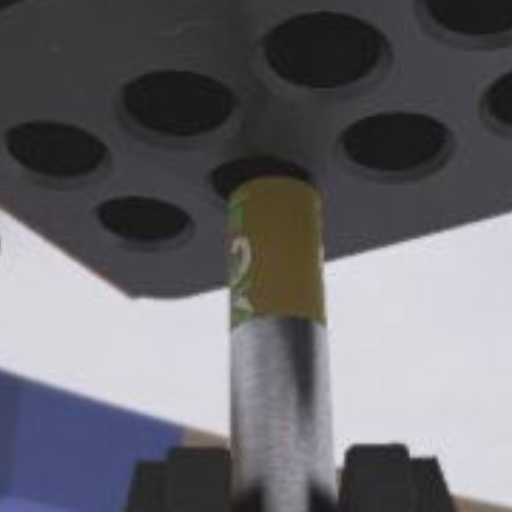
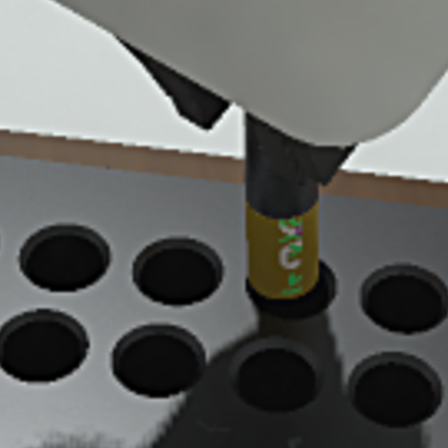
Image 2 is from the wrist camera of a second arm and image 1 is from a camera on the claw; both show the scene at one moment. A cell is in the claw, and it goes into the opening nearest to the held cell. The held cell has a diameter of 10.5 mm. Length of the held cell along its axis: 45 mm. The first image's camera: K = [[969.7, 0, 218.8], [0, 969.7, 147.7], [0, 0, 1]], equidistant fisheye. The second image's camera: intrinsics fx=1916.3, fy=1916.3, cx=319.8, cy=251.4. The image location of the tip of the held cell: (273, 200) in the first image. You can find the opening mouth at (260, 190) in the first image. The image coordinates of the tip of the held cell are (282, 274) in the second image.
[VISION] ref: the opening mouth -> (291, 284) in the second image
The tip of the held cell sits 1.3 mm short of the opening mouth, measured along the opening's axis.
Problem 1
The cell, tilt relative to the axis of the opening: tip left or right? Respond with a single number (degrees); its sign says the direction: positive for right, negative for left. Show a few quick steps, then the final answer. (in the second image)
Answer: Tip at (282, 274)
10 mm back along its center line: (282, 228)
If it were straight, that would be at (285, 228)
The difference has a component of 3.0 px left
At about 6.93 px/mm, that's 3.0 / 6.93 = 0.4 mm
Its rear end leans asin(0.4 / 10) = 2° that way, so its tip points right
=> +2

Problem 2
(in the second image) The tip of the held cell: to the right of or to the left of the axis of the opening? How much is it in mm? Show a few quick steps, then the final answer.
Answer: Tip at (282, 274), opening at (291, 284)
Gap along the axis ≈ 1.3 mm
Pushed straight in, it lands at (282, 279)
Its miss has a component of 9.1 px left
Scale that way ≈ 6.73 px/mm
Offset = 9.1 / 6.73 = 1.4 mm
=> left, 1.4 mm

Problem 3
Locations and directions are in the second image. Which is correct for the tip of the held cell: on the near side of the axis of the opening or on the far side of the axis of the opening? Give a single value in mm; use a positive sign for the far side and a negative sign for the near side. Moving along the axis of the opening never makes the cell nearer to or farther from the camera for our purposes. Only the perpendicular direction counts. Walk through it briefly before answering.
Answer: The second image: tip at (282, 274), opening at (291, 284)
The first image: tip at (273, 200), opening at (260, 190)
Let g be the gap along the axis, d the offset away from the second image's camera, and s the offset to the right in the second image
s ≈ -1.3 mm
In the second image it looks 1.5 mm out along the axis: 0.65 g + 0.76 d = 1.5
In the first image it looks 1.6 mm across the axis (right is positive): 0.58 d - 0.81 s = 1.6
Solving: g = 1.2 mm, d = 0.9 mm
=> +0.9
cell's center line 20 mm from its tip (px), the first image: (279, 359)
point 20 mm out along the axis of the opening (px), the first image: (256, 349)
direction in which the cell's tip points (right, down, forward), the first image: [0.00, -0.80, 0.59]
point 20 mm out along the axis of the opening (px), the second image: (297, 192)
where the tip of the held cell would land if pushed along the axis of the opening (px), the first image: (273, 190)

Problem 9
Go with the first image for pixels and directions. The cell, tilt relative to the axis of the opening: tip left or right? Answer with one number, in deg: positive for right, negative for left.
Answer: -2
